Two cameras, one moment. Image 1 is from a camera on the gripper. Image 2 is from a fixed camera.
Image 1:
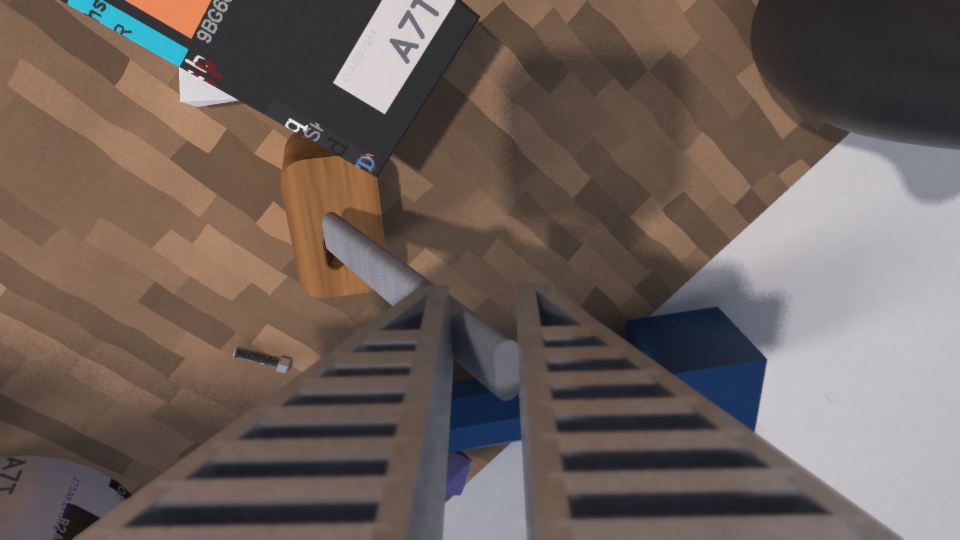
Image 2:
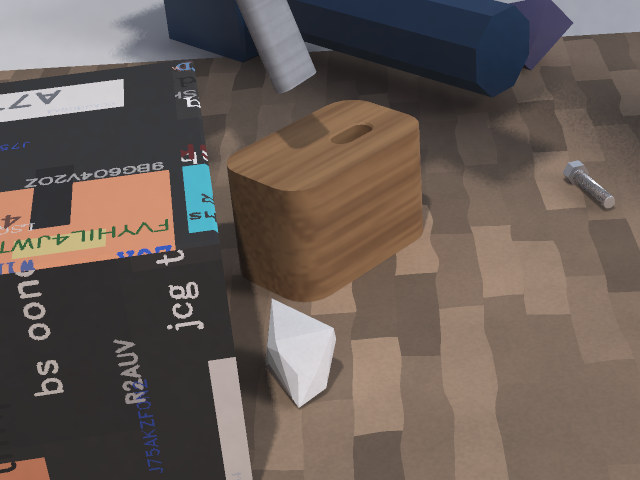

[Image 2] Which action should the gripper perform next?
Tilt the held piece's tail end 17 deg right and 9 deg toward the camera, pivoting on its tip. Move the held piece 10.3 mm right and 8.5 mm away from the camera. Then slide it straight in.
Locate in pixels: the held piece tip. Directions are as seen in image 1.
(332, 232)
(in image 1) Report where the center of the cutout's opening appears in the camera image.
(334, 252)
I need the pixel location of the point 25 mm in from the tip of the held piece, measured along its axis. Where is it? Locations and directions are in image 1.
(369, 261)
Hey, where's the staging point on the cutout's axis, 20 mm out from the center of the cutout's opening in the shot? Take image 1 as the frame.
(336, 288)
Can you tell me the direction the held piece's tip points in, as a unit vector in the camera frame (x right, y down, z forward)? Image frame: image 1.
[-0.48, -0.29, 0.82]
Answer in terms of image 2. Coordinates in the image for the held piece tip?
(296, 82)
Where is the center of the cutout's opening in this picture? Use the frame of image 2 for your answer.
(351, 132)
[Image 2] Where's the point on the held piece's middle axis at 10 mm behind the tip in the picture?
(276, 35)
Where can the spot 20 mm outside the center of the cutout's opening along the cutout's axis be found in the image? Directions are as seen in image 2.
(344, 43)
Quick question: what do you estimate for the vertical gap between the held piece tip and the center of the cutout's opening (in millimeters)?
16.1
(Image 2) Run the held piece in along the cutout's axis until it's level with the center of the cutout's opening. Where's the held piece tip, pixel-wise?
(303, 155)
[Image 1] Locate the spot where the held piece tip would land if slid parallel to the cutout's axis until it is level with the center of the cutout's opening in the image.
(331, 206)
